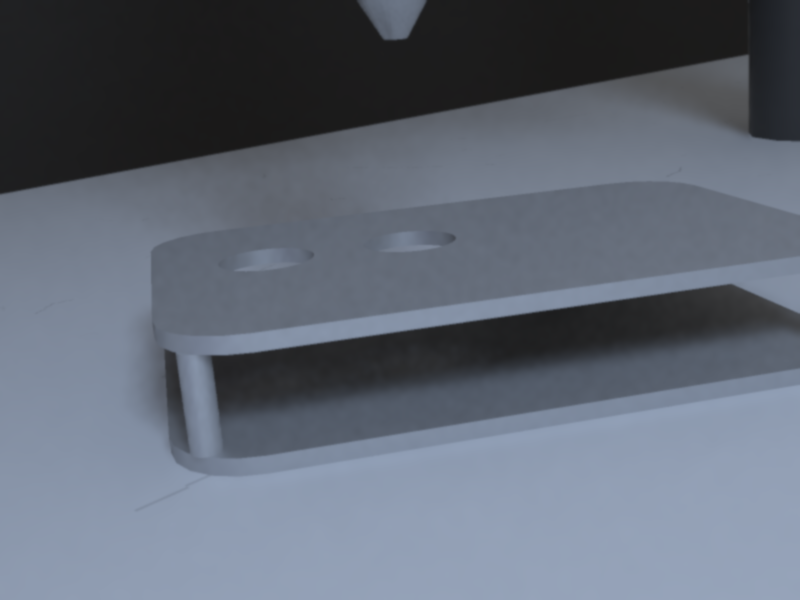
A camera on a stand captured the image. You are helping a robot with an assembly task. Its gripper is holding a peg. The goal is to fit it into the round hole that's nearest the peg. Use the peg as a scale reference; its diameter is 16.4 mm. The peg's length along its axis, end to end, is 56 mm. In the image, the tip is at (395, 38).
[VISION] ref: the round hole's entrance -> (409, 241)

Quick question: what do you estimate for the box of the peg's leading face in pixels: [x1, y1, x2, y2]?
[383, 37, 407, 39]
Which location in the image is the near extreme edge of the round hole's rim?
(410, 251)
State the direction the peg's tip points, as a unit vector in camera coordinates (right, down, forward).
[0.06, 0.95, 0.32]
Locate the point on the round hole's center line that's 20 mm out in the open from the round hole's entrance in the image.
(401, 136)
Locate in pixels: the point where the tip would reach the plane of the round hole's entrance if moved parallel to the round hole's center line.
(411, 240)
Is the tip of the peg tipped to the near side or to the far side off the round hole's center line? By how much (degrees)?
far side, 3.2°
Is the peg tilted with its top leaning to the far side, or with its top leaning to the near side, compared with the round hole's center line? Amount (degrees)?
near side, 3.2°
